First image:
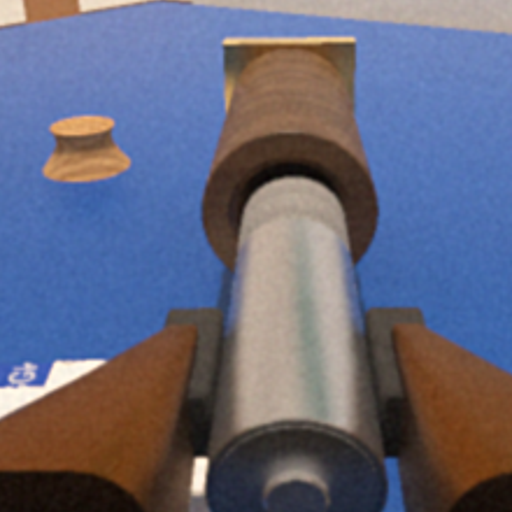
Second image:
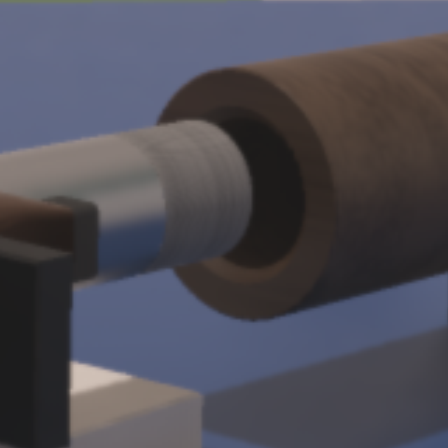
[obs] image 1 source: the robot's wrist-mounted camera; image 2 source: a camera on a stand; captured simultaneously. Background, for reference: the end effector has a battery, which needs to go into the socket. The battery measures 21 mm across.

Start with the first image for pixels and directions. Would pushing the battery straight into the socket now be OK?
Not yet. Move the battery 2 mm away from the camera. Then slide it straight in.
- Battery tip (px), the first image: x=293, y=224
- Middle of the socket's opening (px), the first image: x=289, y=215
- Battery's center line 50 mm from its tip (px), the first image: x=294, y=380
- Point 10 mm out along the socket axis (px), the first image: x=289, y=235
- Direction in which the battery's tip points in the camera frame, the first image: [0.02, -0.37, 0.93]
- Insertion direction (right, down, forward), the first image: [0.02, -0.37, 0.93]
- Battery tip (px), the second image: x=200, y=188
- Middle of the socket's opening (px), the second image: x=237, y=194
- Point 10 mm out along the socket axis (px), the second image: x=194, y=204
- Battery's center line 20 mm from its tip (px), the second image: x=109, y=207
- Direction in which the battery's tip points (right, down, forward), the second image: [0.67, -0.09, 0.74]
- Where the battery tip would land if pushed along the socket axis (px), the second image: x=242, y=180
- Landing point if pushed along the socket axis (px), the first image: x=293, y=205
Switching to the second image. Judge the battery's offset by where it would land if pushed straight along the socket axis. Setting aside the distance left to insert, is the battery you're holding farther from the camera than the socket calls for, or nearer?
Nearer
